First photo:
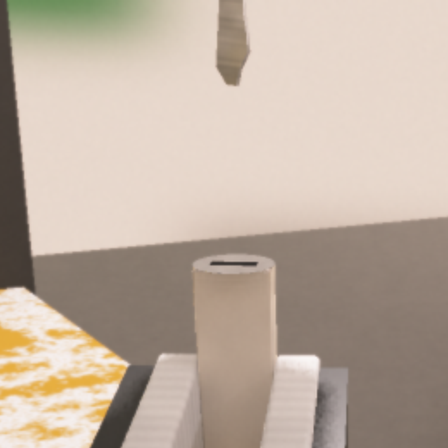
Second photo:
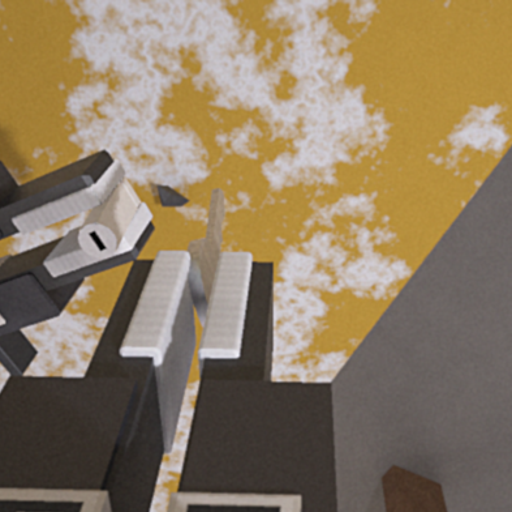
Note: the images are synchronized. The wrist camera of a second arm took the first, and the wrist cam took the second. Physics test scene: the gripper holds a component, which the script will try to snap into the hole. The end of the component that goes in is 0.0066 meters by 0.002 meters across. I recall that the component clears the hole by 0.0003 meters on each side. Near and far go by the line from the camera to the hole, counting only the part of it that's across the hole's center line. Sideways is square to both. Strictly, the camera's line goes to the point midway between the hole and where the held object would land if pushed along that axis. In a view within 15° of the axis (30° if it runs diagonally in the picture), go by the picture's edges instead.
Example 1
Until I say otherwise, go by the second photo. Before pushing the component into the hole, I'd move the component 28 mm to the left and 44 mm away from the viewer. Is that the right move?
Not yet. Swing the component's tail end 5° to the left and 4° toward the viewer, pivoting on its leading end. Turn it 12° anticlockwise, as seen from its tail end. Then make that move, and slide it straight in.

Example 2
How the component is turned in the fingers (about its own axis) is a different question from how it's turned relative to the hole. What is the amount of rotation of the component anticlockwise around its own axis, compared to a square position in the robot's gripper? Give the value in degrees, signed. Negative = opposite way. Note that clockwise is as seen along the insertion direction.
14
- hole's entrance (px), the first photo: (233, 263)
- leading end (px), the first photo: (232, 85)
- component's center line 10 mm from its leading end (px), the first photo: (235, 30)
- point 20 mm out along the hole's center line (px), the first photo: (227, 129)
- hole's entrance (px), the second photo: (97, 241)
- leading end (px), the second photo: (219, 193)
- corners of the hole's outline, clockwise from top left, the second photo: (88, 233), (94, 230), (107, 248), (100, 251)
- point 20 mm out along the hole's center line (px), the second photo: (81, 271)
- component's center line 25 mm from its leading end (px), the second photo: (214, 242)
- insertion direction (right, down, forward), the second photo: [0.02, -0.54, 0.84]
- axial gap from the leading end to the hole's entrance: 23 mm
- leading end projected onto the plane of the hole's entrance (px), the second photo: (227, 163)
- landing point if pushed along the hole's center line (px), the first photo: (237, 203)
